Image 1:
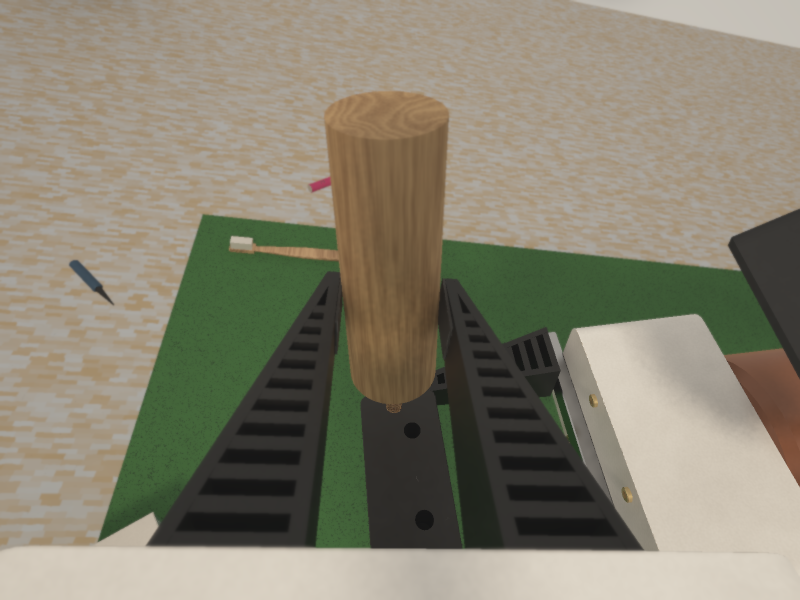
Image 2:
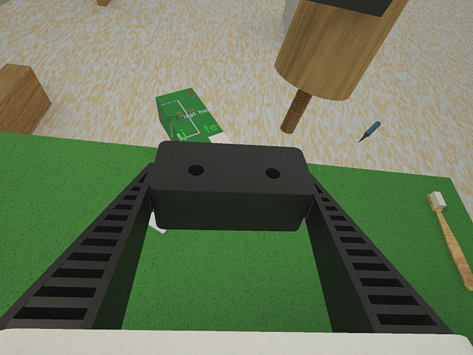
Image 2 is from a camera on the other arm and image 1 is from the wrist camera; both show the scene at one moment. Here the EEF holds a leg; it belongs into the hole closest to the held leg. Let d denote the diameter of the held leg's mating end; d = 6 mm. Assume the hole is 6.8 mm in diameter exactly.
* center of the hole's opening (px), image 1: (412, 430)
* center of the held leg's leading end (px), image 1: (394, 406)
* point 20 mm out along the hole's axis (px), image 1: (413, 410)
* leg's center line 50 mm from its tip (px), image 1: (391, 311)
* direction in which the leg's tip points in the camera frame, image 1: [0.01, 0.73, 0.69]
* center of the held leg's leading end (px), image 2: (286, 129)
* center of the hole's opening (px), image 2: (272, 173)
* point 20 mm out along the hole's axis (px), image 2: (283, 135)
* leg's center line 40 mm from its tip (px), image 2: (338, 26)
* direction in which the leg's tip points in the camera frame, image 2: [-0.28, 0.68, 0.68]
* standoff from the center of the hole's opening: 18.3 mm
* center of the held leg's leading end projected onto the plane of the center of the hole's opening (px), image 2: (277, 163)
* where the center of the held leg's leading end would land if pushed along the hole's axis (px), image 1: (394, 425)
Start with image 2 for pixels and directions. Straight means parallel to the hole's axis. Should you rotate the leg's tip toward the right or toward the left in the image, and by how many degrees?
Toward the right, 10°
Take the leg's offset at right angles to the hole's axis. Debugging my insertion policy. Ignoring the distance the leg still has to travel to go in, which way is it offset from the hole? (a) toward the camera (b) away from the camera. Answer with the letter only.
b
